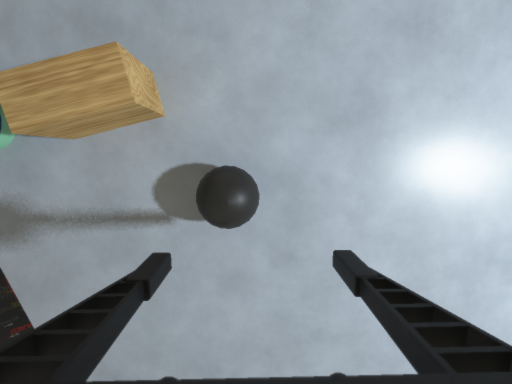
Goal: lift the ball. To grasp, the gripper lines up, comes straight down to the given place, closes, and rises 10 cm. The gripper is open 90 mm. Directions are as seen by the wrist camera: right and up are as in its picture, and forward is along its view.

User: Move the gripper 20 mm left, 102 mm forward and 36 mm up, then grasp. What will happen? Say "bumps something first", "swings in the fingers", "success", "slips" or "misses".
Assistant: success

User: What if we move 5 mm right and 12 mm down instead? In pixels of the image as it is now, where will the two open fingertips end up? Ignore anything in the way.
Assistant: [180, 282] and [341, 280]

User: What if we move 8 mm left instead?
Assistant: [158, 261] and [318, 258]

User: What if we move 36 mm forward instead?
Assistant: [188, 247] and [317, 245]

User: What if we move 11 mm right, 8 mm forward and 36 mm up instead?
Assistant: [194, 196] and [346, 194]
